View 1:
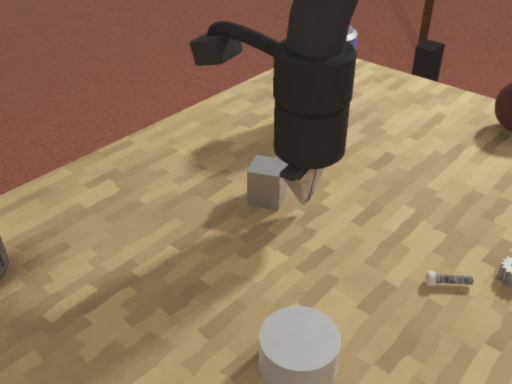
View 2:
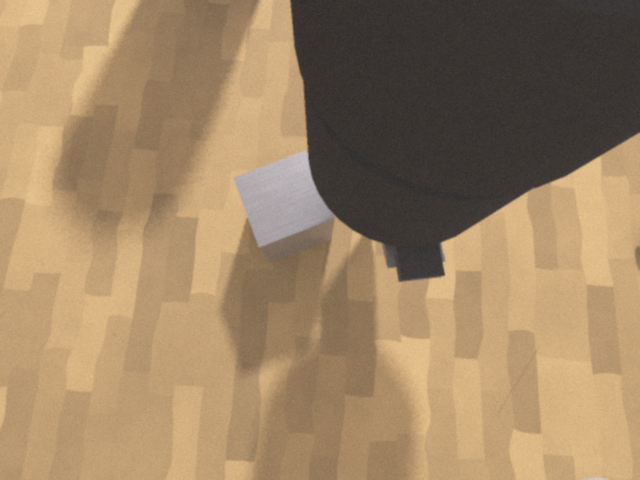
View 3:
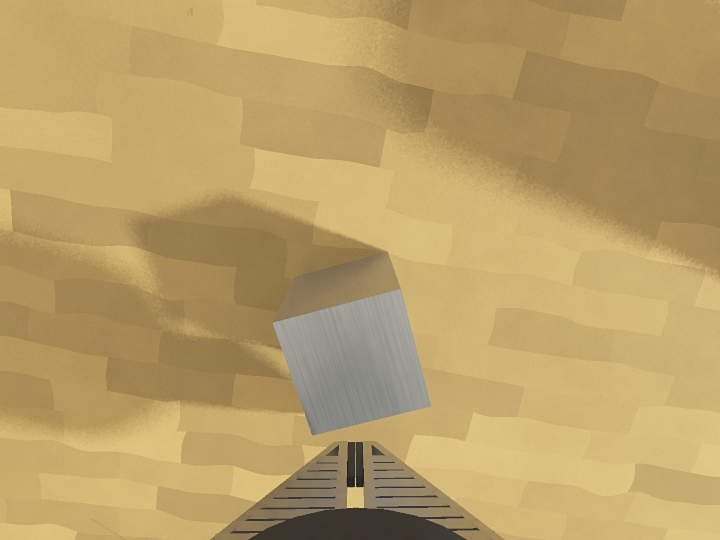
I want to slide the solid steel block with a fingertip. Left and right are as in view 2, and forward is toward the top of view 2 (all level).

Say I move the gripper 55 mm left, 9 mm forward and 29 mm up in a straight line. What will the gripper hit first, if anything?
The solid steel block
